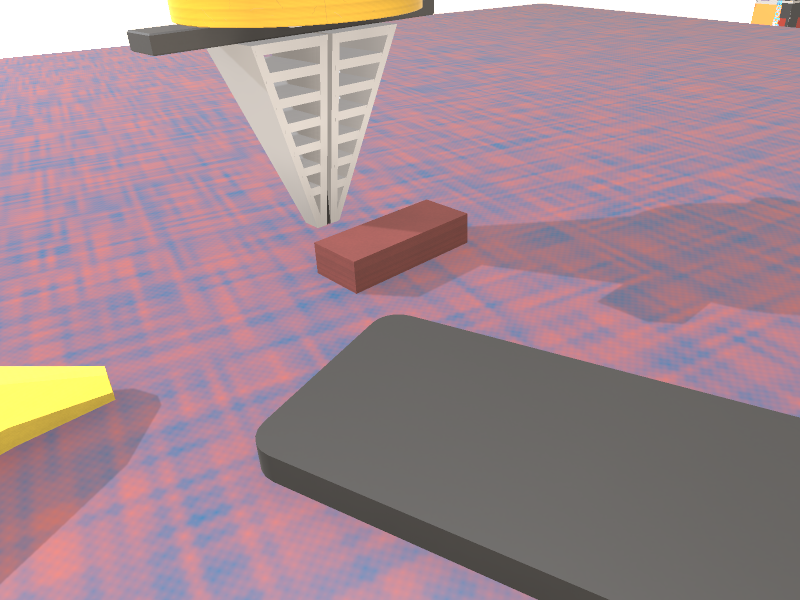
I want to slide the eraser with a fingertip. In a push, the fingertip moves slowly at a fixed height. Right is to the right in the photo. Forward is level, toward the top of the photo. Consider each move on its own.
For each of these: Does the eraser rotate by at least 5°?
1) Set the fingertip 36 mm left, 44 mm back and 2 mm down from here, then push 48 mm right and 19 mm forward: No.
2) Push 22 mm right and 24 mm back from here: Yes.
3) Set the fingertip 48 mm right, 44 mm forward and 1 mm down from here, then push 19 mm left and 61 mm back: Yes.
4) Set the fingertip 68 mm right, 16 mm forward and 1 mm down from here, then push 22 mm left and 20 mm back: No.
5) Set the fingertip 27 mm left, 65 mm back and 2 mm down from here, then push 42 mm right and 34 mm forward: No.
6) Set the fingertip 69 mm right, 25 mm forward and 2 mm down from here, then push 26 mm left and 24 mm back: No.
